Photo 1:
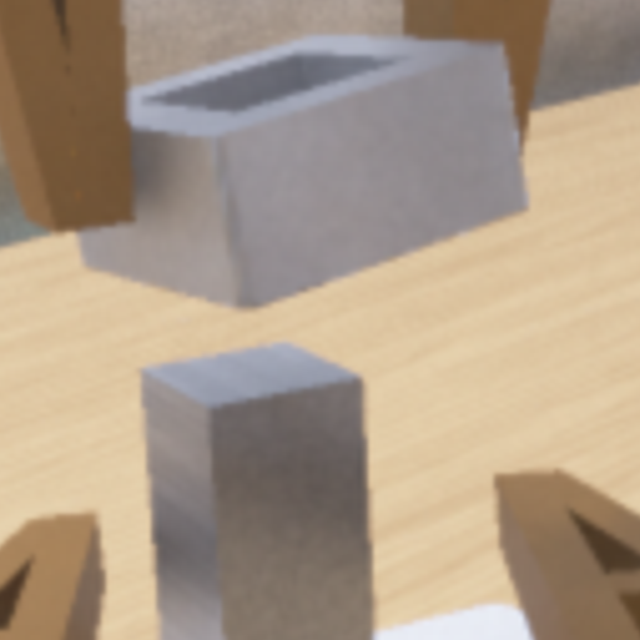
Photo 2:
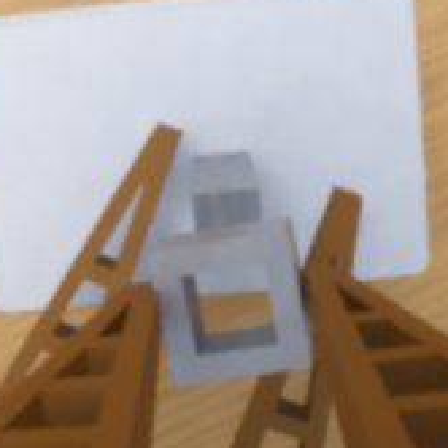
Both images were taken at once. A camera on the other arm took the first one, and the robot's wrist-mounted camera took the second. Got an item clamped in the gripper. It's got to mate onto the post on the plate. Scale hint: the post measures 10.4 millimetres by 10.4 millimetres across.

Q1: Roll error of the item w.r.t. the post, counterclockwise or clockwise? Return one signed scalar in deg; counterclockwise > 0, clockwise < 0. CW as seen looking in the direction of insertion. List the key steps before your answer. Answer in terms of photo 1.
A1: Across its leading end, its midline runs from (156, 290) to (435, 193)
Matched to the post, that would run from (149, 288) to (444, 195)
So it's rolled about 6° counterclockwise
Final answer: 6
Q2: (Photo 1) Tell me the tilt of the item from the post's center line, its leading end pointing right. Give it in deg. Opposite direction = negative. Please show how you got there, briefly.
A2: Leading end at (301, 240)
10 mm back along its center line: (267, 71)
If it were straight, that would be at (291, 67)
The difference has a component of 23.8 px left
At about 17.75 px/mm, that's 23.8 / 17.75 = 1.3 mm
Its tail end leans asin(1.3 / 10) = 7° that way, so its leading end points right
Final answer: 7
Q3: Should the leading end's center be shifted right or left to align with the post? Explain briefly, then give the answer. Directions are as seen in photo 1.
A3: Leading end at (301, 240), post at (249, 372)
Gap along the axis ≈ 9.6 mm
Pushed straight on, it lands at (309, 399)
Its miss has a component of 58.5 px right
Scale that way ≈ 16.64 px/mm
Offset = 58.5 / 16.64 = 3.5 mm
Final answer: left
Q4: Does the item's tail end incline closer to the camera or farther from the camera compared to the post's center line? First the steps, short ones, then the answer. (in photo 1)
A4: Leading end at (301, 240)
10 mm back along its center line: (267, 71)
If it were straight, that would be at (291, 67)
The difference has a component of 0.7 px closer to the camera
At about 2.41 px/mm, that's 0.7 / 2.41 = 0.3 mm
Its tail end leans asin(0.3 / 10) = 2° that way, so its leading end points farther from the camera
Final answer: closer
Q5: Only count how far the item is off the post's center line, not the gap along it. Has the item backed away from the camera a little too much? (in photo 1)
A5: No
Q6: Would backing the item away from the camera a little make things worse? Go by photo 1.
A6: No
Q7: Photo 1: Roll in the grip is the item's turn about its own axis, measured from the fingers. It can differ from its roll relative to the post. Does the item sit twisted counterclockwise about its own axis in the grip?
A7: yes
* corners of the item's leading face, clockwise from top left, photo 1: (78, 269), (345, 180), (537, 209), (246, 315)
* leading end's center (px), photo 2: (236, 290)
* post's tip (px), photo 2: (228, 224)
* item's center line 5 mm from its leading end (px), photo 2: (233, 300)
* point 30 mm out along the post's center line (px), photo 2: (234, 282)
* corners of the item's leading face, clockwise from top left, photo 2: (158, 236), (291, 214), (314, 344), (185, 362)
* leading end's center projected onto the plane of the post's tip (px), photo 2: (234, 272)
